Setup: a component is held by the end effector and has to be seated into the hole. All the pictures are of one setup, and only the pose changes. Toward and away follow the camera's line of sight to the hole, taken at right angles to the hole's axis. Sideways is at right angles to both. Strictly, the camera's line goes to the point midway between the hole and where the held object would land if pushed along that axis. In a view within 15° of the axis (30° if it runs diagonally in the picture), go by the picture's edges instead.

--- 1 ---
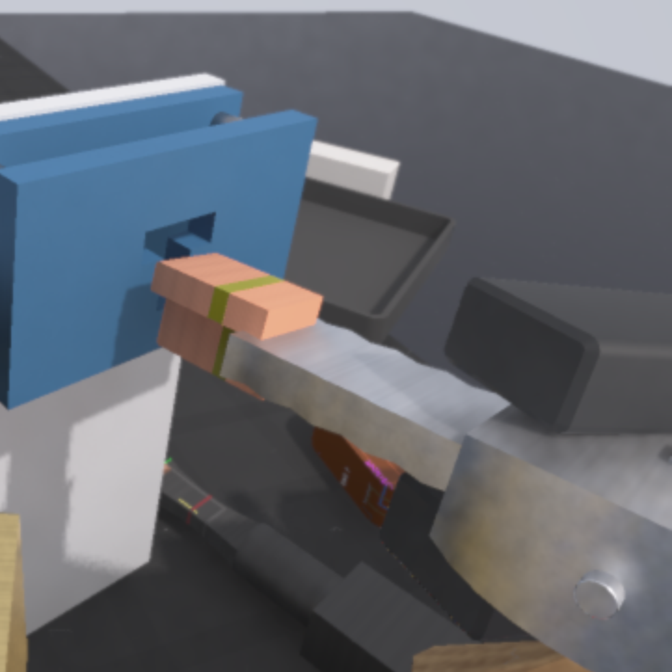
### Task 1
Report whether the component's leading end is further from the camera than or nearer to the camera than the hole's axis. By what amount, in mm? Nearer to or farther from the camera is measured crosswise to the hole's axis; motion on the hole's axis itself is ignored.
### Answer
2 mm nearer
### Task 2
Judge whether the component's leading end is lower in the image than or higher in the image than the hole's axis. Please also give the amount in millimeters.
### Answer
5 mm lower
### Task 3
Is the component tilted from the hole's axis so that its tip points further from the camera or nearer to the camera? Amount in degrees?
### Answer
3° nearer
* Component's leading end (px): [175, 299]
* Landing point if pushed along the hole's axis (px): [155, 286]
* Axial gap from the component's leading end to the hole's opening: 5 mm

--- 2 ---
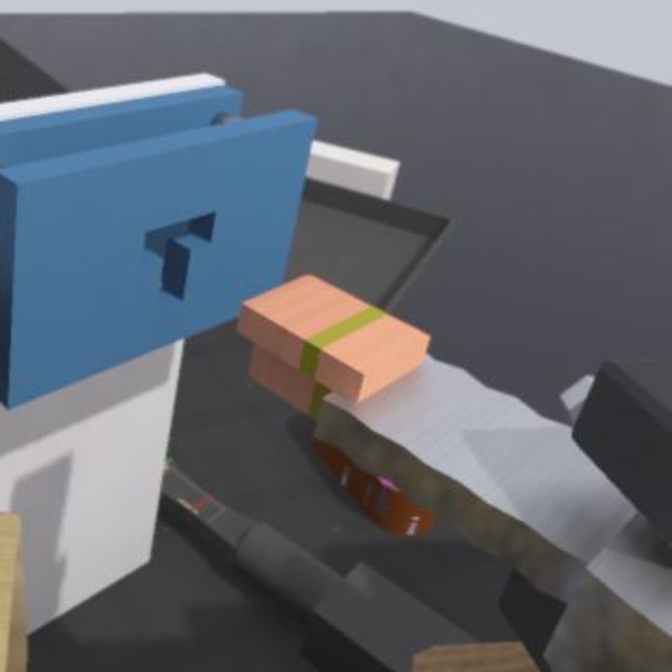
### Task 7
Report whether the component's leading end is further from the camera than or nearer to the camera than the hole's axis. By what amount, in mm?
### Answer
1 mm further
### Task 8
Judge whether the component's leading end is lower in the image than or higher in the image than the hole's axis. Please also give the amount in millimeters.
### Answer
1 mm lower
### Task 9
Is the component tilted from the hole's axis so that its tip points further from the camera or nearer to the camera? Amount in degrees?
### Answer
0°
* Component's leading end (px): [266, 329]
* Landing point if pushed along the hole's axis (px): [174, 274]
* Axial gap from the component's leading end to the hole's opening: 20 mm

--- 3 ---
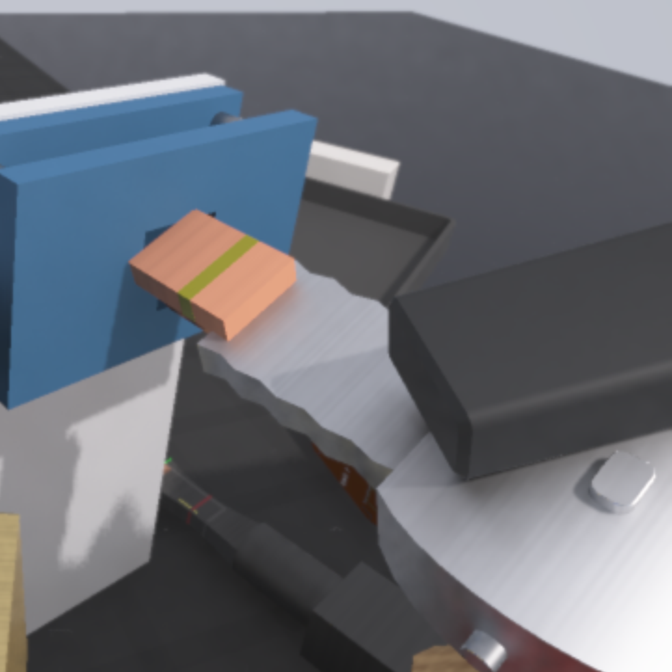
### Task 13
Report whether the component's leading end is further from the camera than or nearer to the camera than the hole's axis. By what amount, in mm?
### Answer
2 mm nearer
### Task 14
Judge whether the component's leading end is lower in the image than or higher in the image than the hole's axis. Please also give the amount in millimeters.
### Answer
1 mm lower
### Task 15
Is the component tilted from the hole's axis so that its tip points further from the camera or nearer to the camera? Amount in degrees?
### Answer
0°
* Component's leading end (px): [168, 266]
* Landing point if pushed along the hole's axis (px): [168, 266]
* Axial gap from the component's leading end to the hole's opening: 0 mm

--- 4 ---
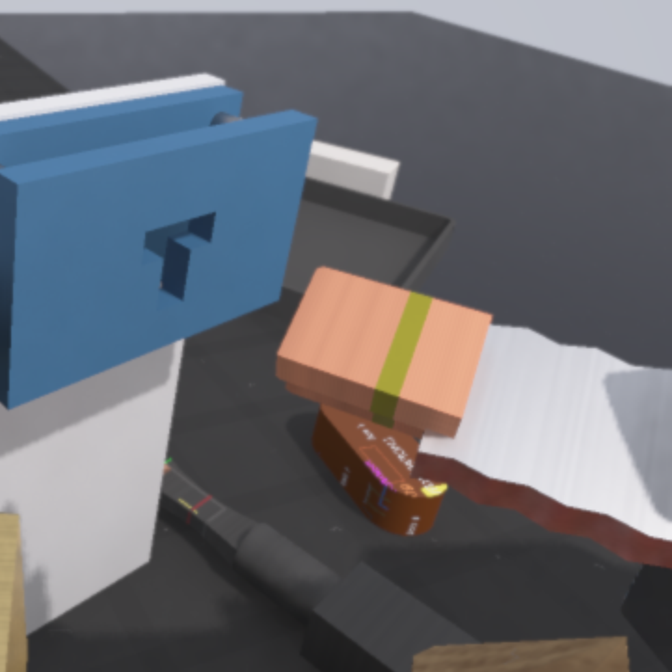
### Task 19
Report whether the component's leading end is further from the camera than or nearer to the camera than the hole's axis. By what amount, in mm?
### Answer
12 mm nearer
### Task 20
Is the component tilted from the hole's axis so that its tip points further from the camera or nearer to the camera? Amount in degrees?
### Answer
18° nearer
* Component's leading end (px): [294, 343]
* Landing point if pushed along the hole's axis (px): [131, 246]
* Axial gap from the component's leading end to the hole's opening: 31 mm

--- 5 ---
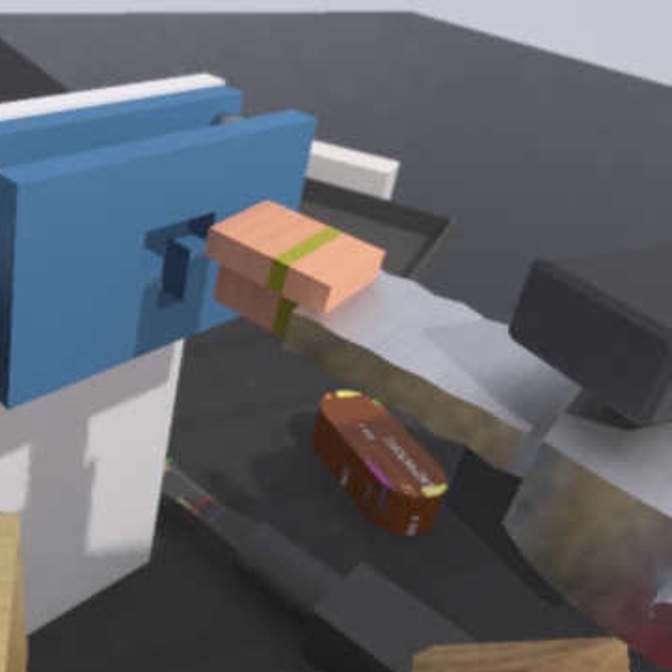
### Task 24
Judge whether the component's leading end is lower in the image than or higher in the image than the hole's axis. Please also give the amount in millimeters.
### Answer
6 mm higher
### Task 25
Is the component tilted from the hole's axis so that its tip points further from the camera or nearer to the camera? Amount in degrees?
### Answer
7° nearer
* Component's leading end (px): [229, 254]
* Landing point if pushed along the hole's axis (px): [189, 232]
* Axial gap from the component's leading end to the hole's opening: 9 mm

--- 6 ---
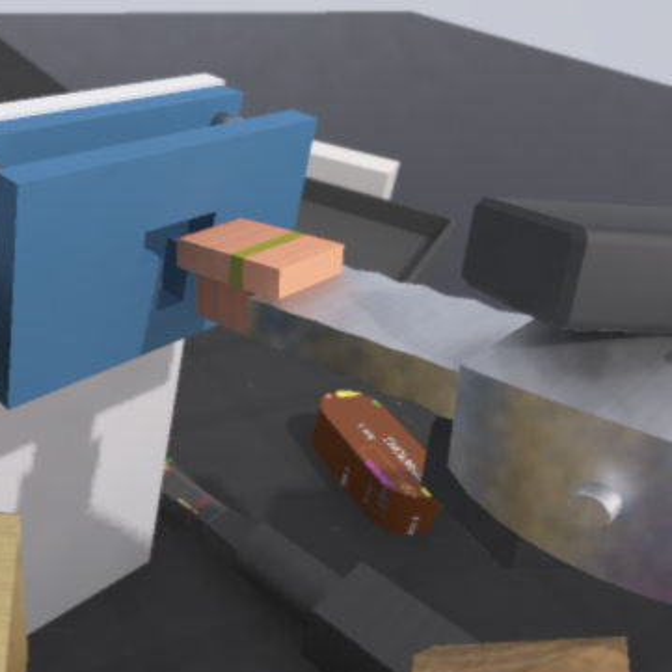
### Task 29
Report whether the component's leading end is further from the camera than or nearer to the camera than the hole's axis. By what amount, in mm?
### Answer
4 mm further
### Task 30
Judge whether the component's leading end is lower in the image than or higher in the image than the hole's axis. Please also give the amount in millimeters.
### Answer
2 mm higher
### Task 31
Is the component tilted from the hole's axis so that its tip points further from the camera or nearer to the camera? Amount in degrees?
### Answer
5° further
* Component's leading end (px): [207, 269]
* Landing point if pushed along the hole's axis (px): [193, 261]
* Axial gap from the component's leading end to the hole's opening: 3 mm

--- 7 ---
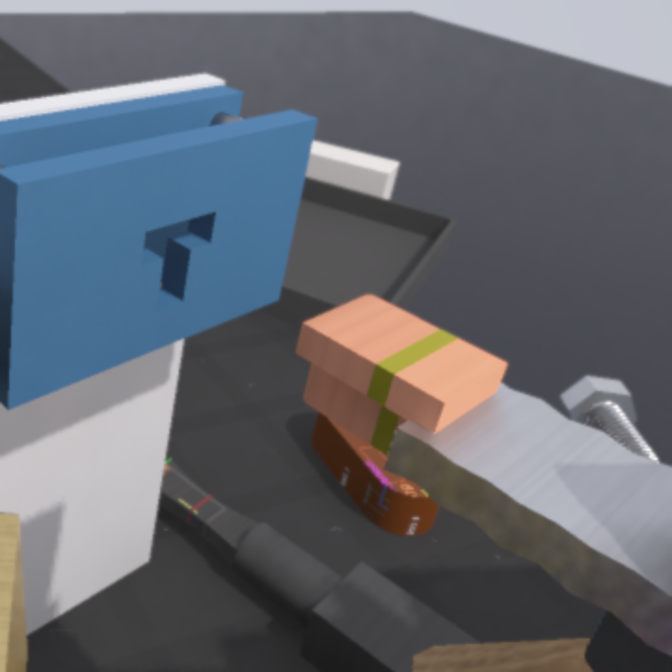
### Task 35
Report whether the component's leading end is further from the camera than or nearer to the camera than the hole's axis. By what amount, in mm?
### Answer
0 mm
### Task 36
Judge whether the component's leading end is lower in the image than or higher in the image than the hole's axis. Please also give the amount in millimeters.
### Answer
0 mm
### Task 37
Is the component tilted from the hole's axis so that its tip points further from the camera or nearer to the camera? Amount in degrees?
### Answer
0°
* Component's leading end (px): [323, 351]
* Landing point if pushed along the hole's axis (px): [175, 265]
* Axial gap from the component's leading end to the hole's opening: 29 mm

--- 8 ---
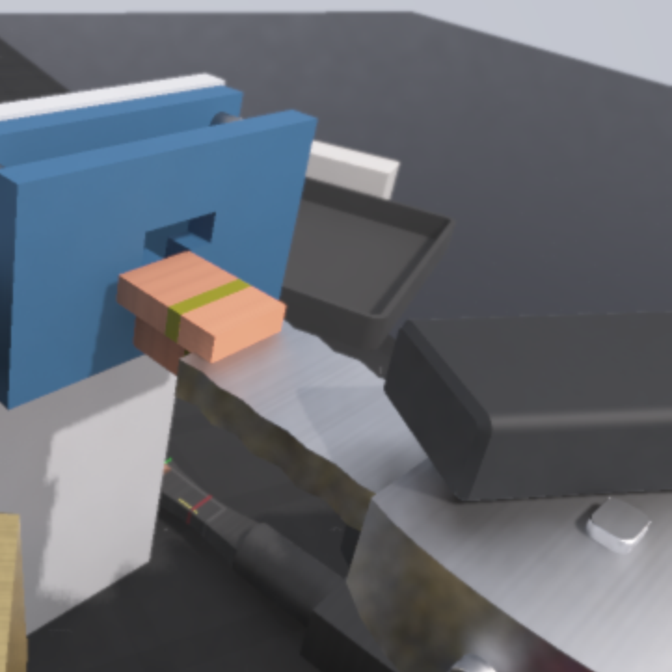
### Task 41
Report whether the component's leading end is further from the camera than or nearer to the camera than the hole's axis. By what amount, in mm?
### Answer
3 mm nearer
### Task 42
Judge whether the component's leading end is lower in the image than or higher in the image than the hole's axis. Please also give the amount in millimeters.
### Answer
7 mm lower
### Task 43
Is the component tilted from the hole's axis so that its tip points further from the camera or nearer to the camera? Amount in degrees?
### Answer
0°
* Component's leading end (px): [148, 301]
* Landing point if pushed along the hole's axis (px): [141, 297]
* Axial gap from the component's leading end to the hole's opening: 2 mm
